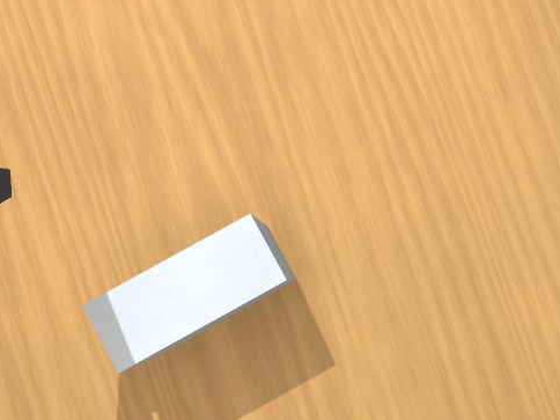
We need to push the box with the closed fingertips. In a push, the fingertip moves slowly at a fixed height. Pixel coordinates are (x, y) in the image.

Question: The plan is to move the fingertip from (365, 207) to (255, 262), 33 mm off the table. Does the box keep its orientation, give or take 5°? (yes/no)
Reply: yes

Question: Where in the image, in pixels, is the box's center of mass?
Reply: (202, 290)

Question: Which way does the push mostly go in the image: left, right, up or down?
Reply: left
